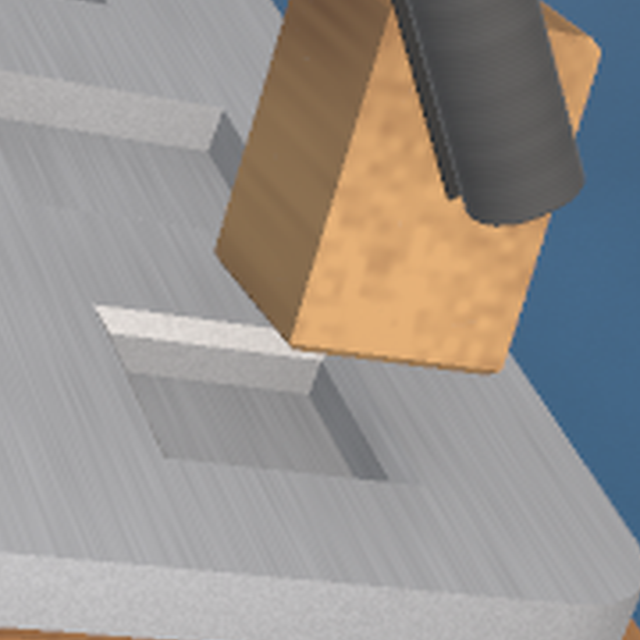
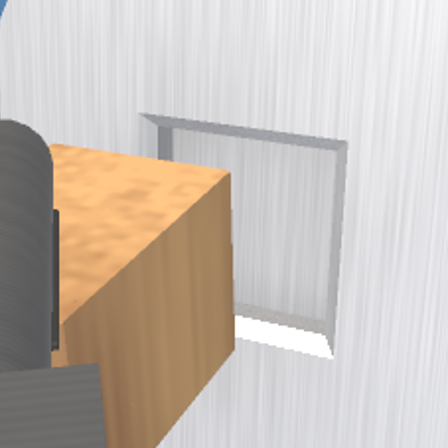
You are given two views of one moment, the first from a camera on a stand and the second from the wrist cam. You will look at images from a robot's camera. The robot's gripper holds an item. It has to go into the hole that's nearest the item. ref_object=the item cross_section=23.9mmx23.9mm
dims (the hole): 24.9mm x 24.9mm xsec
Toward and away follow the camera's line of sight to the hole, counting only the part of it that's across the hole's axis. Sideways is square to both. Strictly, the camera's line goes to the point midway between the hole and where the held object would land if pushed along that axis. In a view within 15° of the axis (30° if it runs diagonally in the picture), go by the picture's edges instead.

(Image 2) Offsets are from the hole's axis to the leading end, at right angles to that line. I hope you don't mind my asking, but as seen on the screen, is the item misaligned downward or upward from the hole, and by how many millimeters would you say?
Upward, 5.2 mm
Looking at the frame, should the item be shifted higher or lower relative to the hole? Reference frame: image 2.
Lower
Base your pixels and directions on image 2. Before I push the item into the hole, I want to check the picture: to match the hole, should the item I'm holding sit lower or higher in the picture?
lower
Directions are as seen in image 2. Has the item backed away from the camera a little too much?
Yes
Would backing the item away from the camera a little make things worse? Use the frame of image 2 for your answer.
Yes
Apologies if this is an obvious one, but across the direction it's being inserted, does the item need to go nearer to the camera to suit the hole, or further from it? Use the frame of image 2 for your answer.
nearer
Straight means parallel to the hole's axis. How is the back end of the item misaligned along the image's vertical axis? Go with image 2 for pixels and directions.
Tilted down
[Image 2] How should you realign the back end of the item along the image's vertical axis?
Tilt it up
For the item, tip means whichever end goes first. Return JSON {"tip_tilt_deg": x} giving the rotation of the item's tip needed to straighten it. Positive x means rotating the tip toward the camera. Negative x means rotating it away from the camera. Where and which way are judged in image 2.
{"tip_tilt_deg": -5}
